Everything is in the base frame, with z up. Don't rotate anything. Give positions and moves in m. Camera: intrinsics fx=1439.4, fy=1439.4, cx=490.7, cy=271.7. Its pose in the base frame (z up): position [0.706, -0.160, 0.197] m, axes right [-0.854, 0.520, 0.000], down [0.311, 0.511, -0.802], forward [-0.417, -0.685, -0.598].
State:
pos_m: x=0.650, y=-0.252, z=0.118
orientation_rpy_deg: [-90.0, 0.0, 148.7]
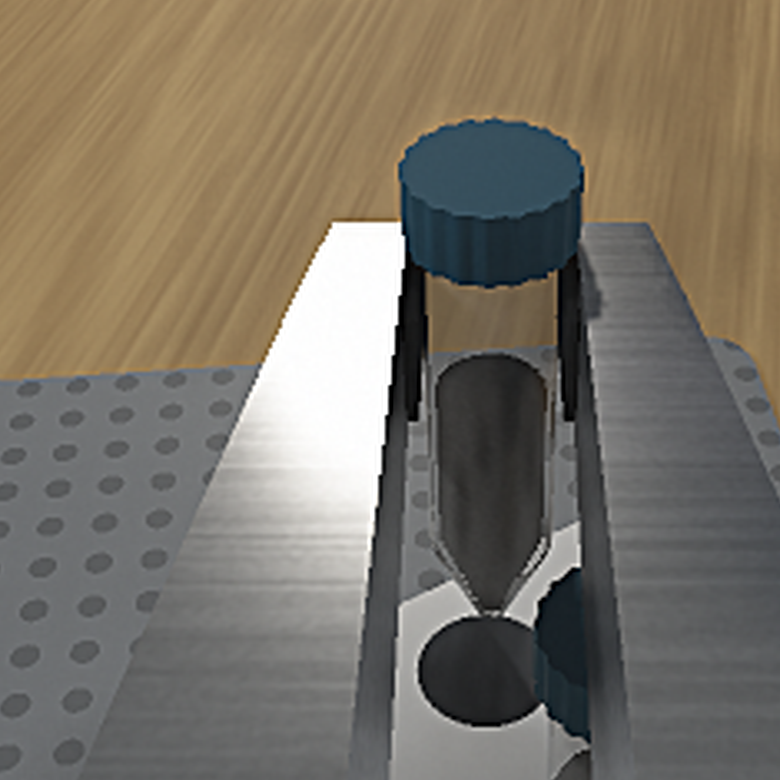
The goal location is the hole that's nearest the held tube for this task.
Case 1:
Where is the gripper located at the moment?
x=0.650, y=-0.252, z=0.118

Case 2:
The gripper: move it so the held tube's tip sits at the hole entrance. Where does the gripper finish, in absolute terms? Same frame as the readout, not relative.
x=0.651, y=-0.252, z=0.108
